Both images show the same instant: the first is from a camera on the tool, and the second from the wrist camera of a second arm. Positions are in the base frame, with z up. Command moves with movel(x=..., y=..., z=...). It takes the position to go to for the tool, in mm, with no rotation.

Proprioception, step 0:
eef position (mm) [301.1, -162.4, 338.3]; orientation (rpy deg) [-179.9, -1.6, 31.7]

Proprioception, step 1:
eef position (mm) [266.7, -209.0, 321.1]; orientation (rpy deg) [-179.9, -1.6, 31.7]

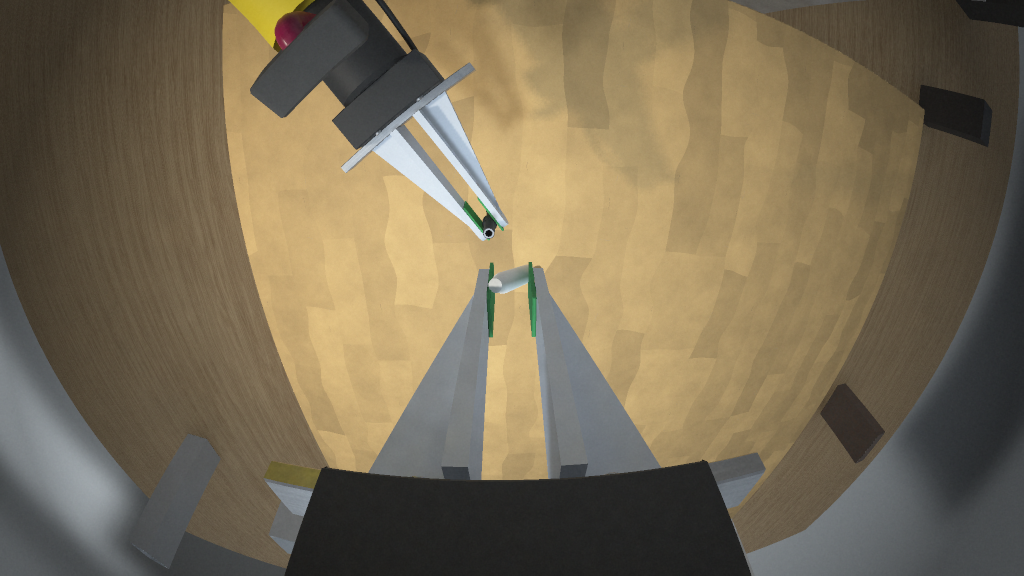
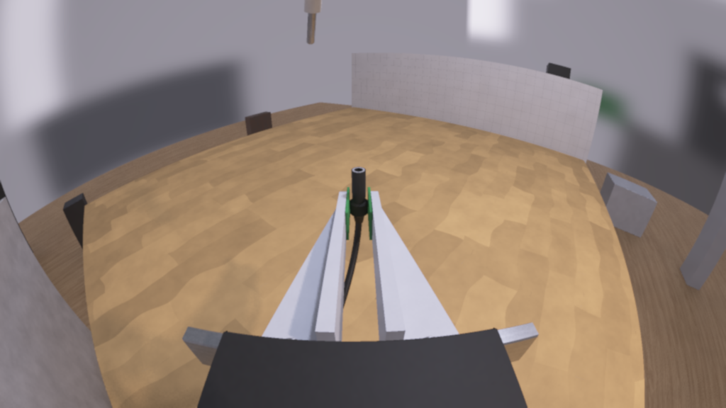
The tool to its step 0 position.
movel(x=301.1, y=-162.4, z=338.3)
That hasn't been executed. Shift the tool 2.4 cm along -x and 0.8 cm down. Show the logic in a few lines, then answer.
Now at [266.7, -209.0, 321.1]
Move by [-24.0, 0.0, -8.0]
x: 266.7 - 24.0 = 242.7
y: -209.0 + 0.0 = -209.0
z: 321.1 - 8.0 = 313.1
=> movel(x=242.7, y=-209.0, z=313.1)
